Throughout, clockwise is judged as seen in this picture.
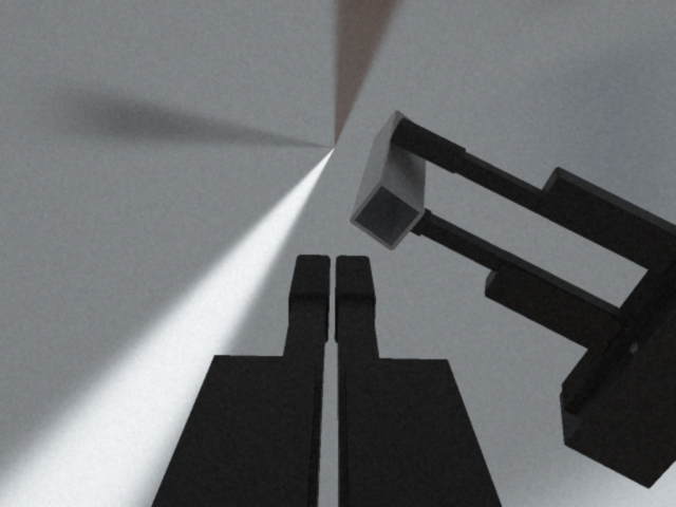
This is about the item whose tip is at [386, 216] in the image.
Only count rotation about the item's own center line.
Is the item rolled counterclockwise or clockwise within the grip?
Clockwise
